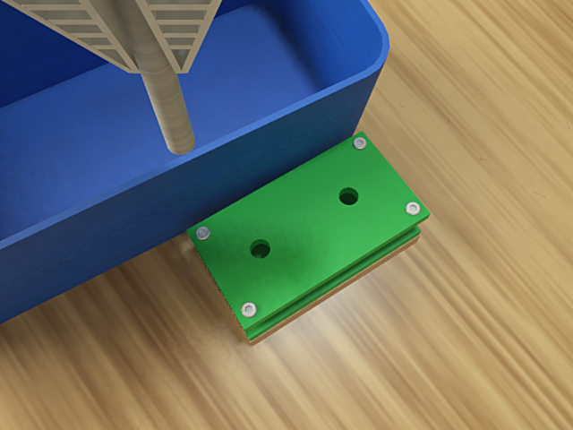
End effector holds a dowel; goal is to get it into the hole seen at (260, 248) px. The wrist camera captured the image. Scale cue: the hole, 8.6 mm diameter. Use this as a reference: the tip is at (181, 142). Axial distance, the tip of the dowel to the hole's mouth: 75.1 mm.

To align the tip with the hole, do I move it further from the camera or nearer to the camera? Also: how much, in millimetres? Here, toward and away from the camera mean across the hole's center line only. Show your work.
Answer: Tip at (181, 142), hole at (260, 248)
Gap along the axis ≈ 75.1 mm
Pushed straight in, it lands at (220, 239)
Its miss has a component of 21.0 px further from the camera
Scale that way ≈ 2.22 px/mm
Offset = 21.0 / 2.22 = 9.5 mm
Final answer: Nearer, 9.5 mm

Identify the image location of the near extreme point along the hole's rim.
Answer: (263, 258)

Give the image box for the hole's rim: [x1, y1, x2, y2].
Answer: [249, 239, 270, 258]

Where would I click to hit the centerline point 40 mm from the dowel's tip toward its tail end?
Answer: (147, 36)

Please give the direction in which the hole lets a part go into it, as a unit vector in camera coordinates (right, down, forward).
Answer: [0.03, 0.41, 0.91]

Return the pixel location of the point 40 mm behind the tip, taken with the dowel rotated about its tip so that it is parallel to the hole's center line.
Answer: (139, 41)

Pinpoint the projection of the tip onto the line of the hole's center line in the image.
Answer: (239, 154)
